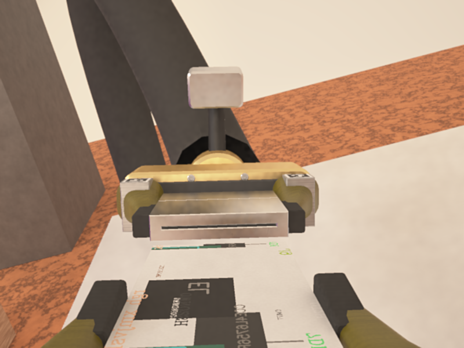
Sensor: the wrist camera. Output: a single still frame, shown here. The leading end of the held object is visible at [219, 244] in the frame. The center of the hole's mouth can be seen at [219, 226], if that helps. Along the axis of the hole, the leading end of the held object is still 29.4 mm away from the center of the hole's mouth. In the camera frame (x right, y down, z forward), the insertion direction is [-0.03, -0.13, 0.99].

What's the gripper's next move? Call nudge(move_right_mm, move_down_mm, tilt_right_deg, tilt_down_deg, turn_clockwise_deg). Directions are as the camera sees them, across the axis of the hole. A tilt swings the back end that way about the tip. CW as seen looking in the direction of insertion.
nudge(0.0, 0.0, 0, 0, 0)
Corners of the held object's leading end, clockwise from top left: [156, 245], [282, 241], [282, 243], [156, 247]
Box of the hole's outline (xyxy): [163, 223, 274, 229]
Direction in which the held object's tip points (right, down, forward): [-0.03, -0.13, 0.99]
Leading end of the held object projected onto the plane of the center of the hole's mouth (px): [219, 226]
